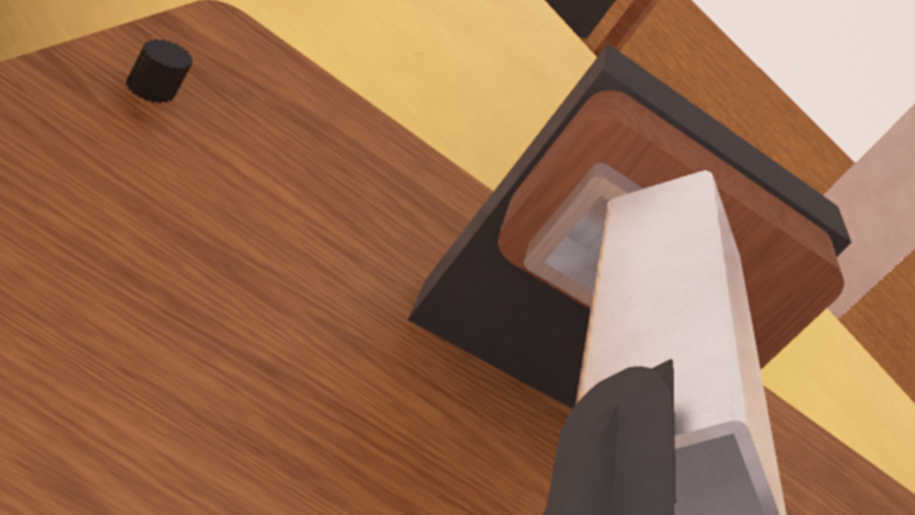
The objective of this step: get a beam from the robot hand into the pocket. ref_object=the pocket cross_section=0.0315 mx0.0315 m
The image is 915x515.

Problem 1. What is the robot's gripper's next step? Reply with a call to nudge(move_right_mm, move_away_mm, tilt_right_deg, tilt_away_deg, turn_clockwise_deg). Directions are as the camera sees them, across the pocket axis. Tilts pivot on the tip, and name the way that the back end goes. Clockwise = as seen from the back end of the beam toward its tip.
nudge(-18.3, 26.4, 0, 6, -34)
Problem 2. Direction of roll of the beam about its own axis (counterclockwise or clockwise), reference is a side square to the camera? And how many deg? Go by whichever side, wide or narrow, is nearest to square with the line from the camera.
counterclockwise, 17°
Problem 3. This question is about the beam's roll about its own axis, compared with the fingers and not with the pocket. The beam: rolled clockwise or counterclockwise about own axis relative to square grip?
clockwise
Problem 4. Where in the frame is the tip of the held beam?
[674, 231]
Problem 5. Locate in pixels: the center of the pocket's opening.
[612, 254]
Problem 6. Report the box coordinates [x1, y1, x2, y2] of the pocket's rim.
[544, 195, 681, 309]
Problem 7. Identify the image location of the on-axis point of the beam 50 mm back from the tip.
[677, 337]
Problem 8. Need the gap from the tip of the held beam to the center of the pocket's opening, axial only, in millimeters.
25.5 mm
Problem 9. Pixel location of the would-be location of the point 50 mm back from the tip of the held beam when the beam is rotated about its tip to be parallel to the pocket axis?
[677, 357]
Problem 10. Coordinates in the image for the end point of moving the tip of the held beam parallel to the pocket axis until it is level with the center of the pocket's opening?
[673, 185]
